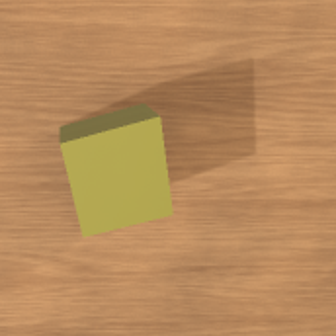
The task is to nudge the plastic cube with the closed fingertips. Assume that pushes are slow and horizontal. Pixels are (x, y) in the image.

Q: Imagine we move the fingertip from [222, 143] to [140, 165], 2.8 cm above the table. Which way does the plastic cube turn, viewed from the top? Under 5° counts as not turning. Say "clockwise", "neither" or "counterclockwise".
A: neither
